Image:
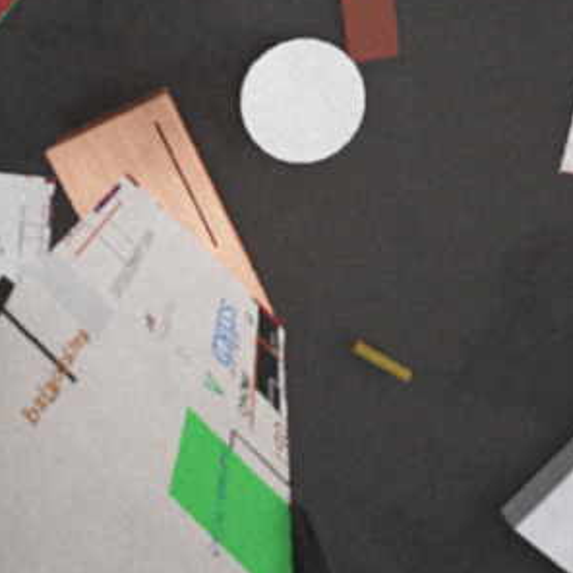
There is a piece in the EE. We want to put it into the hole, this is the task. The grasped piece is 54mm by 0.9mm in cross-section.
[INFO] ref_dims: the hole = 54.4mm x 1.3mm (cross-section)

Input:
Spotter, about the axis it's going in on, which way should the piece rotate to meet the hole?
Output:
Clockwise
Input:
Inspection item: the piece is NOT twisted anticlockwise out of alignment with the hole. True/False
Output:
False
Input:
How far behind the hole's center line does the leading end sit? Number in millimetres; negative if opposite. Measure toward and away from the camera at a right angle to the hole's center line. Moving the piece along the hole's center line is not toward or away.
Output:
-1
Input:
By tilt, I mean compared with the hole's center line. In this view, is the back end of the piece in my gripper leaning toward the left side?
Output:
Yes
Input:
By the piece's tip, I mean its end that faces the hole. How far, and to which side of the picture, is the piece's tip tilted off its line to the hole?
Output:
14° to the right
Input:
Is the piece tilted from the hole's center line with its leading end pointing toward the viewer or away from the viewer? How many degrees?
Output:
1° toward
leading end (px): [203, 249]
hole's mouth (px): [186, 185]
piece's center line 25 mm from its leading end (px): [185, 309]
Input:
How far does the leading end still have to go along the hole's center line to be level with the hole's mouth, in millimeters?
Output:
Hard to tell from this far: about 52 to 71 mm. A closer look would settle it.
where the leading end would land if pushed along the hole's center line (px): [188, 182]
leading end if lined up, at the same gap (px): [200, 253]
